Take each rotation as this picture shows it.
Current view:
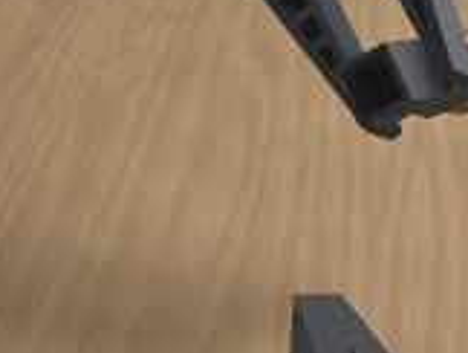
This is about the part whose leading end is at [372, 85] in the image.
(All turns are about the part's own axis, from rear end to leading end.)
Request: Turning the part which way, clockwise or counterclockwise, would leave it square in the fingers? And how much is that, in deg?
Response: 9.6 degrees counterclockwise
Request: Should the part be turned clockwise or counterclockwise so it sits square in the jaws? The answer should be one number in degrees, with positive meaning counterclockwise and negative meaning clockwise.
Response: +9.6
